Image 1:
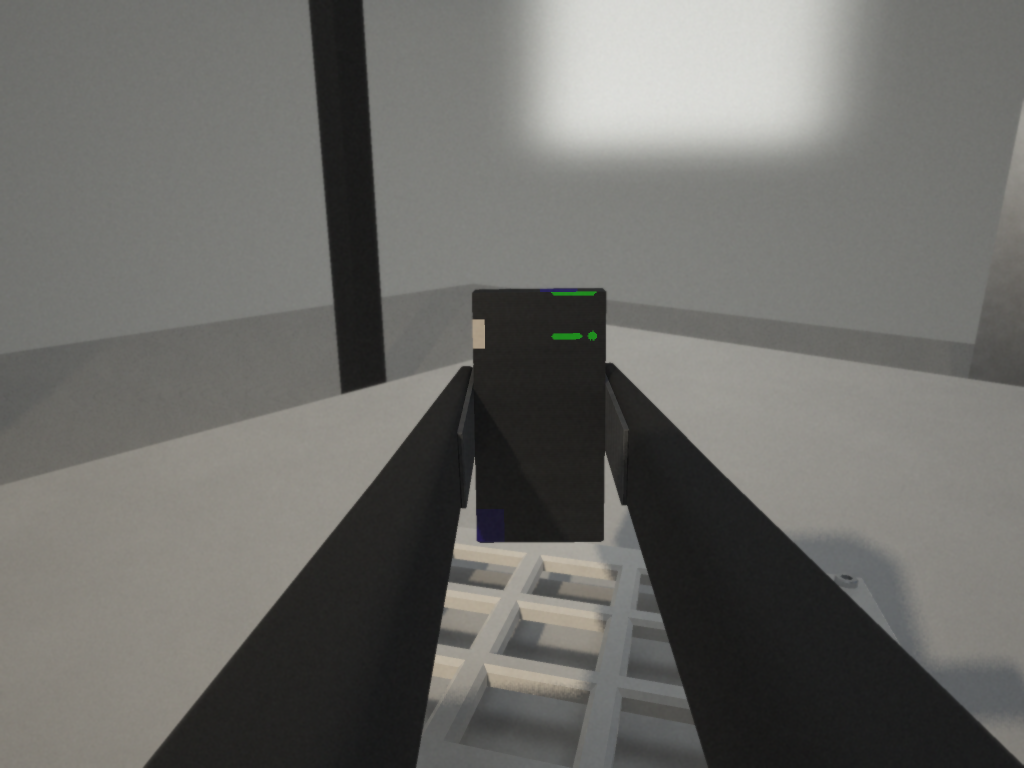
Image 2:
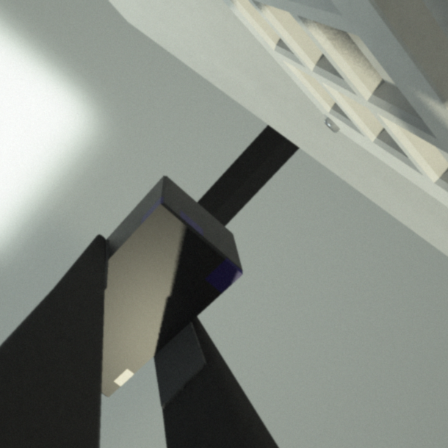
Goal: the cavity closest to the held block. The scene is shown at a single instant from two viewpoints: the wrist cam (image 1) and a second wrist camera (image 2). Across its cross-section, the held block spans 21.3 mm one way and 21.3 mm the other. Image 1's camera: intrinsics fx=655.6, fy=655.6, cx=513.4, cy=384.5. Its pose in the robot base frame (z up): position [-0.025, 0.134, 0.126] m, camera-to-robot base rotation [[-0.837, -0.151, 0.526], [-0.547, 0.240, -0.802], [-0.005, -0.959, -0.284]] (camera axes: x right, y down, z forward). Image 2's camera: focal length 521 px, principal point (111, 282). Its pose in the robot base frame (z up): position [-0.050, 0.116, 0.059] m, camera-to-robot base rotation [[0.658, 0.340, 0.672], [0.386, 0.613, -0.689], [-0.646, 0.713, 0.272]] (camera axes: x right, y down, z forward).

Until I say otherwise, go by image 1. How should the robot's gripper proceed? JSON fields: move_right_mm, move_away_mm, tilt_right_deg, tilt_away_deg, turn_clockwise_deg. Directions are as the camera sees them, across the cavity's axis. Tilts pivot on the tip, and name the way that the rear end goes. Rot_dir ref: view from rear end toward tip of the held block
{"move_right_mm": -1.3, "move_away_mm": 0.2, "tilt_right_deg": 2, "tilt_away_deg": -1, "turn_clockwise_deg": 14}
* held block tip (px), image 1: (538, 521)
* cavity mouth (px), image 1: (525, 710)
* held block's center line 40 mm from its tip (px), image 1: (537, 302)
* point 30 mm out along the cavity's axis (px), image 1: (529, 565)
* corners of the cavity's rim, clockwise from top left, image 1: (487, 667), (590, 685), (572, 762), (451, 737)
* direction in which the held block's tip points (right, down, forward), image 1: [0.01, 0.99, 0.15]
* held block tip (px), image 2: (202, 219)
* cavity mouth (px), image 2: (363, 73)
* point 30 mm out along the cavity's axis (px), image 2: (238, 192)
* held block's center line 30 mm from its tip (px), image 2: (111, 312)
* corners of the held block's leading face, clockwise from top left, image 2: (166, 176), (233, 233), (242, 270), (164, 202)
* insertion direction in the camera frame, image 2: [0.66, -0.65, -0.37]
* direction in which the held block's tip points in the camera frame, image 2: [0.63, -0.66, -0.40]
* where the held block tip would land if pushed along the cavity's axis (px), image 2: (359, 68)
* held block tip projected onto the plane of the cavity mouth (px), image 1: (532, 711)
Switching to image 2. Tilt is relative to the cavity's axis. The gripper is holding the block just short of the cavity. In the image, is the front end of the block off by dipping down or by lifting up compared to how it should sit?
up
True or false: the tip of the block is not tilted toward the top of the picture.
False
